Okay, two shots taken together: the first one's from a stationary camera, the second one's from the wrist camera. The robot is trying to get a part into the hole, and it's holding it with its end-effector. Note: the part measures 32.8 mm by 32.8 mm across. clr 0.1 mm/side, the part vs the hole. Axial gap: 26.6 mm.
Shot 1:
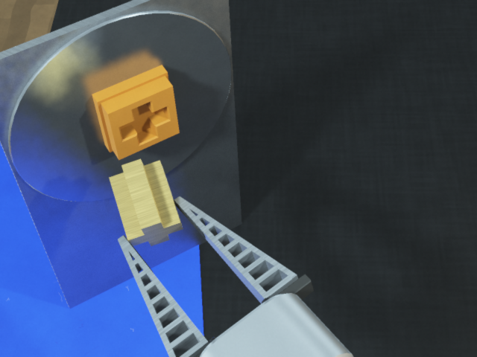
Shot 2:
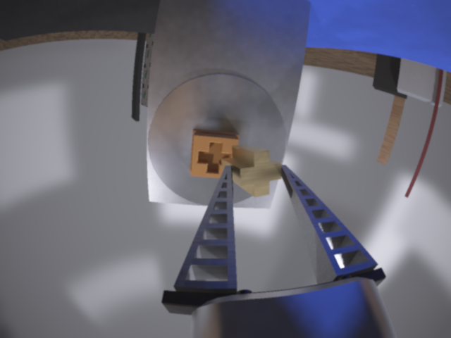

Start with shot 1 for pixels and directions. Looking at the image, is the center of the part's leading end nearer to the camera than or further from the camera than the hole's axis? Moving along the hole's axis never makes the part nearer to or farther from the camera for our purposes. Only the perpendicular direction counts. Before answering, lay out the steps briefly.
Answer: Shot 1: leading end at (136, 172), hole at (145, 123)
Shot 2: leading end at (239, 163), hole at (214, 158)
Let g be the gap along the axis, d the offset away from shot 1's camera, and s the offset to the right in shot 1
s ≈ -21.7 mm
In shot 1 it looks 21.7 mm out along the axis: 0.77 g + 0.64 d + 0.02 s = 21.7
In shot 2 it looks 6.9 mm out along the axis: 0.37 g - 0.93 d + 0.03 s = 6.9
Solving: g = 26.7 mm, d = 2.5 mm
Answer: Further

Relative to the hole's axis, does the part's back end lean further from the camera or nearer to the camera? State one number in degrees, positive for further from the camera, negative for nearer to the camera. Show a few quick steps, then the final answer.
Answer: If it were straight, the part would be seen about 53° from end-on
It's seen about 65° from end-on
Its back end leans 65 - 53 = 12° further from the camera, so its leading end points nearer to the camera
Answer: 12

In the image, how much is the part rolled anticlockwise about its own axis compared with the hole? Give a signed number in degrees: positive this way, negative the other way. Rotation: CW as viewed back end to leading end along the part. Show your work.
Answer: Across its leading end, its midline runs from (111, 181) to (161, 164)
Matched to the hole, that would run from (110, 179) to (161, 165)
So it's rolled about 8° anticlockwise
Answer: 8

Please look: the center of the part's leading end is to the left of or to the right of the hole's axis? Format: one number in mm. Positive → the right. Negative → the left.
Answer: -21.7

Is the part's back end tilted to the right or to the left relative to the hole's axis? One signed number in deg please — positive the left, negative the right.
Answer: 14

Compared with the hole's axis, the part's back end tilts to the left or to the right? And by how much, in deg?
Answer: 14° left
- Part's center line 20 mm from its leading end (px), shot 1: (145, 200)
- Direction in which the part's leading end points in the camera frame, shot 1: [-0.32, -0.87, 0.39]
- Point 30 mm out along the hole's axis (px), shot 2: (215, 170)
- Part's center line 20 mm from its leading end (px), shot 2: (248, 167)
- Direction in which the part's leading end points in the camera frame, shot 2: [-0.32, -0.20, 0.93]
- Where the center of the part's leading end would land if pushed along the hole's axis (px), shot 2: (234, 152)
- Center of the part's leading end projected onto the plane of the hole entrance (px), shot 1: (118, 144)

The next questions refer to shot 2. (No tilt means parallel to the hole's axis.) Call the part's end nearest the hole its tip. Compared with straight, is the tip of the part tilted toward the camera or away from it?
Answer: The tip is tilted 9° away from the camera.

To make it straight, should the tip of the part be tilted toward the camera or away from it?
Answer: The tip should be tilted 9° toward the camera.
